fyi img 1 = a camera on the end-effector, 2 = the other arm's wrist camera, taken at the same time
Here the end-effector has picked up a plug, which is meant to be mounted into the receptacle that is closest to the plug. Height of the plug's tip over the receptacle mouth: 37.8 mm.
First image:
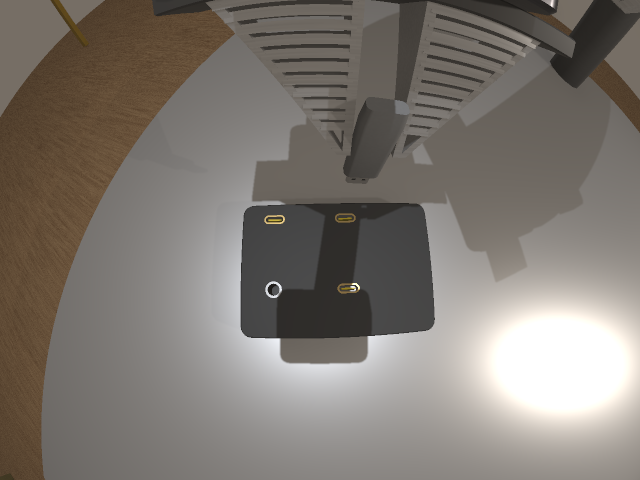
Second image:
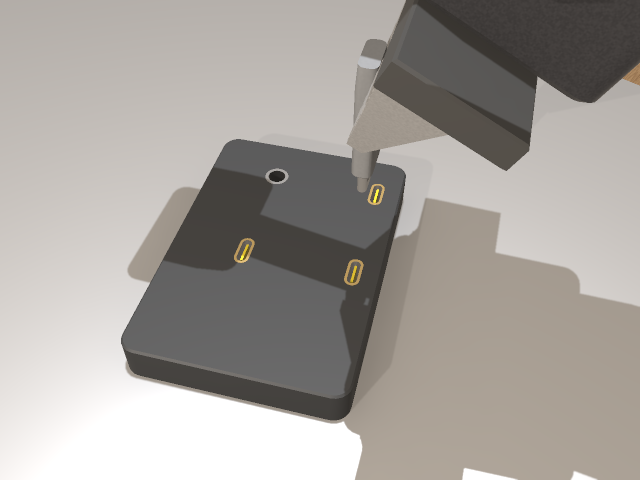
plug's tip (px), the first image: (356, 180)
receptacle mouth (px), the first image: (345, 217)
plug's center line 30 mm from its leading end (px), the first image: (378, 130)
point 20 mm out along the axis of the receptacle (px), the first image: (349, 202)
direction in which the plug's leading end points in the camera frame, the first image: [-0.06, 0.24, 0.97]
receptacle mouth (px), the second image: (353, 272)
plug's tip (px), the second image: (364, 181)
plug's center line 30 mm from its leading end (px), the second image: (370, 89)
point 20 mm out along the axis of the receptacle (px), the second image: (357, 226)
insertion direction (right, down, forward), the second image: [-0.01, 0.68, 0.73]
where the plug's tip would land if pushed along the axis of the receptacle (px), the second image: (357, 274)
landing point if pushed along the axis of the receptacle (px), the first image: (346, 215)

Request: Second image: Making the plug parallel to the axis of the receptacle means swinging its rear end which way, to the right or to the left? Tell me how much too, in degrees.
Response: right, 1°

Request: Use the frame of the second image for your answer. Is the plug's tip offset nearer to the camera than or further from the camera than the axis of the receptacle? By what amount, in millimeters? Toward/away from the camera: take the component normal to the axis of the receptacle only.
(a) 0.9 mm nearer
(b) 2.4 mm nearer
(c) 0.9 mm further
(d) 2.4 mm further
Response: a

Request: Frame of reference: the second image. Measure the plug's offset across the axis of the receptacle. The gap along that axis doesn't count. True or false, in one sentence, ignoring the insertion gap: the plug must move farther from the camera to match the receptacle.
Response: True, it must move farther from the camera.

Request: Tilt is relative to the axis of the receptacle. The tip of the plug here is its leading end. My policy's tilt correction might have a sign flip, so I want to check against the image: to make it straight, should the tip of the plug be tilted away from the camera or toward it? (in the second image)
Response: The tip should be tilted toward the camera.

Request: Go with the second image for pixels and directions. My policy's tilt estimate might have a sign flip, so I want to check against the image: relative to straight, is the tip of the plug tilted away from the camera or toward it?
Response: The tip is tilted away from the camera.

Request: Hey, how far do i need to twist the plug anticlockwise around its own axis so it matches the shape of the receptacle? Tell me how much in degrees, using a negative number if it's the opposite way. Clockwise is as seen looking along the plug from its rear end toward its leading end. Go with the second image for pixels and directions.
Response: 1

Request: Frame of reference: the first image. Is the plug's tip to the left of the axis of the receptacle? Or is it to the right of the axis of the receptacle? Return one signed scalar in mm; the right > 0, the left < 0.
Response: 0.3
